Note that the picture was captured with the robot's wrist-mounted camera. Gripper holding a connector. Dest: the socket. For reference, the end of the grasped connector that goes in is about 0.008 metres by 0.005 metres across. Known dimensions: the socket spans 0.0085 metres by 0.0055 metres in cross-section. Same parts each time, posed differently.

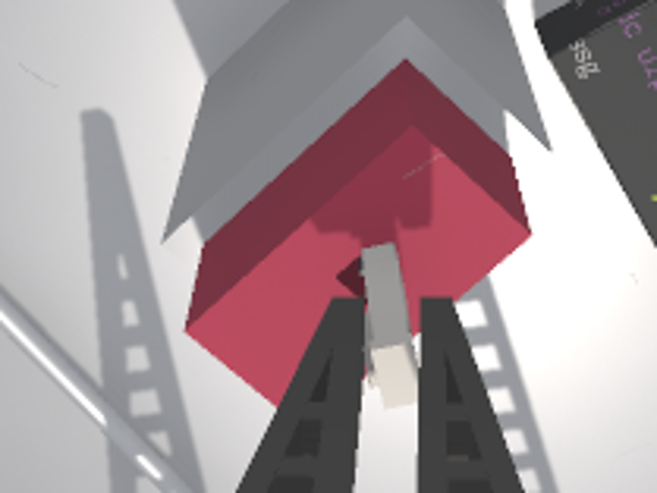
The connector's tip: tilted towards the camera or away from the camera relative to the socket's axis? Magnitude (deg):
towards, 3°
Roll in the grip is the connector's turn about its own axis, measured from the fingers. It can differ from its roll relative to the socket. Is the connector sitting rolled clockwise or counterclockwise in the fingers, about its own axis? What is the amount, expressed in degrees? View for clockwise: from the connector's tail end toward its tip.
counterclockwise, 9°
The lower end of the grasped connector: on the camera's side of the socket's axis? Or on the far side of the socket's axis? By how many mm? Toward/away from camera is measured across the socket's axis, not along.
camera's side, 2.9 mm
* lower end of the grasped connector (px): (382, 267)
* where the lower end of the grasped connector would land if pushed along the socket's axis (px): (382, 265)

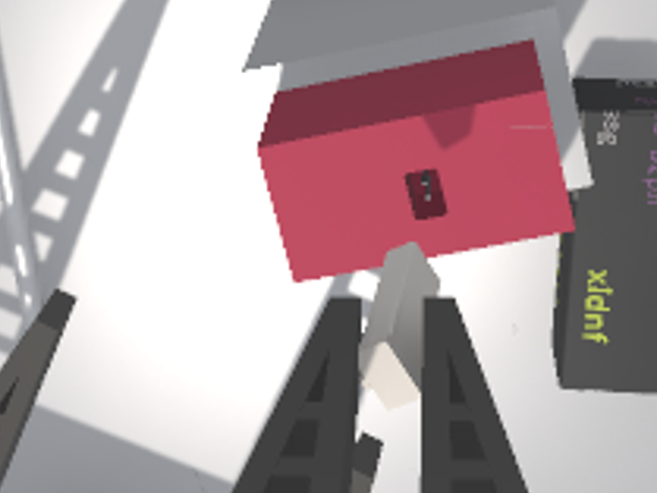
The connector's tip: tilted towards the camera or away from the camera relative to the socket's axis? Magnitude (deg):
towards, 6°
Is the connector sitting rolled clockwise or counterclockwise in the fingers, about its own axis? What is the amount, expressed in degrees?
counterclockwise, 30°
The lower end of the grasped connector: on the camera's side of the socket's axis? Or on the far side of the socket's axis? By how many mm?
far side, 0.5 mm
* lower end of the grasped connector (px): (414, 266)
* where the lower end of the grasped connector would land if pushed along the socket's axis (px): (415, 197)

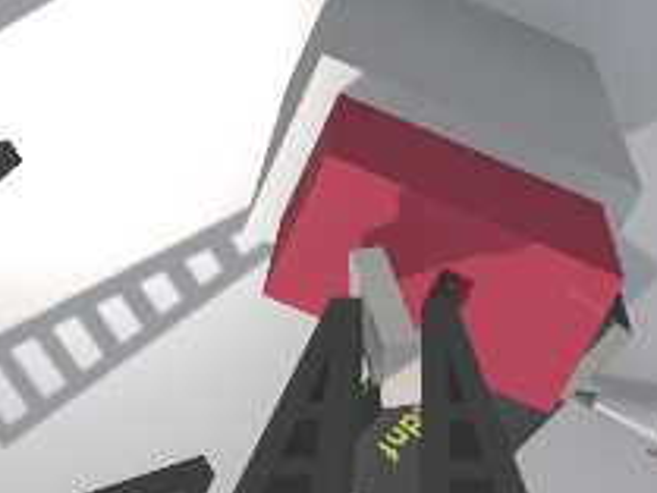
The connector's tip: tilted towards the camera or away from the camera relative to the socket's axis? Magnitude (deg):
towards, 4°
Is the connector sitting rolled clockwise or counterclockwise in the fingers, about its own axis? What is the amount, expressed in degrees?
clockwise, 1°
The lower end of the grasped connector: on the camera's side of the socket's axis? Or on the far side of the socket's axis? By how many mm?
camera's side, 5.1 mm
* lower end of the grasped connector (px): (366, 271)
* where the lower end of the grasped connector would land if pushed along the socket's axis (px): (367, 262)

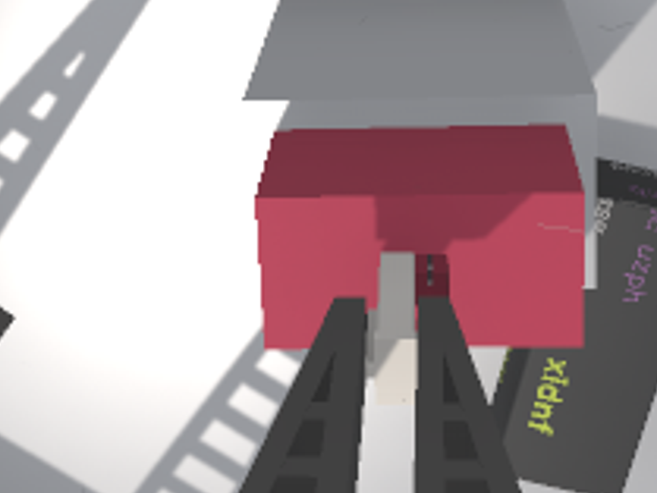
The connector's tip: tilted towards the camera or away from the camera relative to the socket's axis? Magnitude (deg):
0°
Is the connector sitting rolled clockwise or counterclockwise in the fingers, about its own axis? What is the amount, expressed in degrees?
0°
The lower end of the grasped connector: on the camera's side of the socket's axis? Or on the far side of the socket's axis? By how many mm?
camera's side, 1.1 mm
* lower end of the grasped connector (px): (397, 275)
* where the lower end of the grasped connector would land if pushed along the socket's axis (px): (397, 272)
